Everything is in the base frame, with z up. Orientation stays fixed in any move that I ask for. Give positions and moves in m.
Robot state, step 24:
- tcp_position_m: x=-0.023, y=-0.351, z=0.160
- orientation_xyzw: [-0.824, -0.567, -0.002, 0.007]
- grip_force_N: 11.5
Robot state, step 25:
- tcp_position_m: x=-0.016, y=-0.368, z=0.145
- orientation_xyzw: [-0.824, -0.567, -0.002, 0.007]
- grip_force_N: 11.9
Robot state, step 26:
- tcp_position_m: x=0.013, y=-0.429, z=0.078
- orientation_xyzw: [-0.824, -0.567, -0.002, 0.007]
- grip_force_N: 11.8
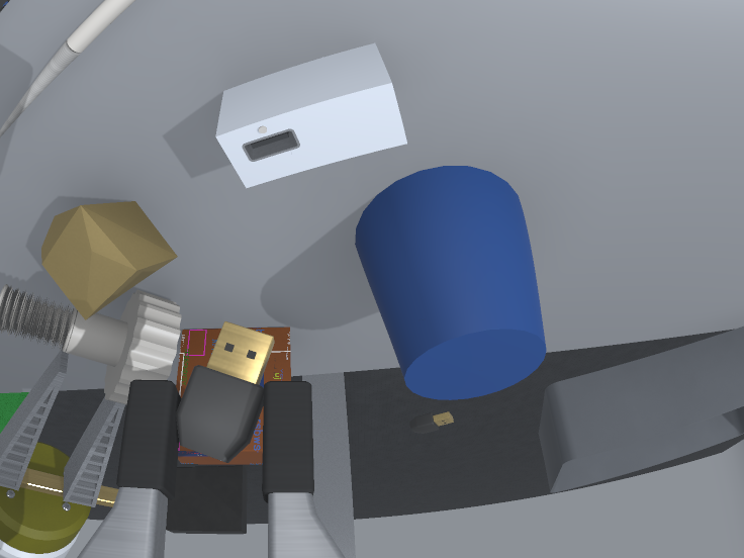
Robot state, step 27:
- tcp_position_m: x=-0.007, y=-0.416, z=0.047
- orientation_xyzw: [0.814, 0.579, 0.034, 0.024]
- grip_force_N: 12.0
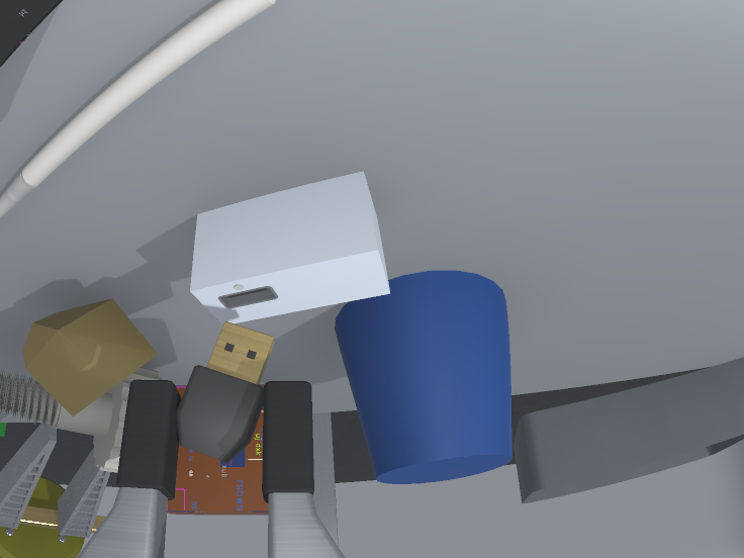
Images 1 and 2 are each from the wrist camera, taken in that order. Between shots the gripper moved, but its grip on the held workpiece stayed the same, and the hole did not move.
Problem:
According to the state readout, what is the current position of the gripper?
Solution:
x=-0.007, y=-0.416, z=0.047
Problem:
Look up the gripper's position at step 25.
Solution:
x=-0.016, y=-0.368, z=0.145
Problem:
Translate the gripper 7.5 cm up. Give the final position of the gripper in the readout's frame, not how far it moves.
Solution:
x=-0.007, y=-0.416, z=0.122
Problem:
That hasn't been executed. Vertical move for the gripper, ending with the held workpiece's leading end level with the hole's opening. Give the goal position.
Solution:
x=-0.007, y=-0.416, z=0.038
